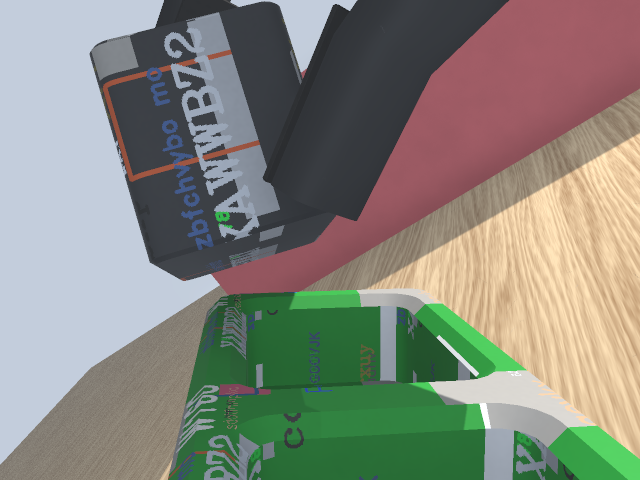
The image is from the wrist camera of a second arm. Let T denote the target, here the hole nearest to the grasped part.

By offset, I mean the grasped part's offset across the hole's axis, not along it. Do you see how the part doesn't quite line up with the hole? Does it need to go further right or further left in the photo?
It needs to go further right.

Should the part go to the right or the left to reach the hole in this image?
The right

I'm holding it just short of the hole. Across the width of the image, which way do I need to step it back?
To the right.

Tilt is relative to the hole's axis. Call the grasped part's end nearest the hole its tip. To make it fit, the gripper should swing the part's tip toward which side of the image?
Left

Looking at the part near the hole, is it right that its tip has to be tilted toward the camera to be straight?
No

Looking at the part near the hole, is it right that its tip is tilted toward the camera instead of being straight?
Yes

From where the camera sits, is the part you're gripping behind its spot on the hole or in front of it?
Behind

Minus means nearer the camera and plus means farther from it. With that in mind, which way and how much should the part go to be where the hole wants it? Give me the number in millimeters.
-11 mm
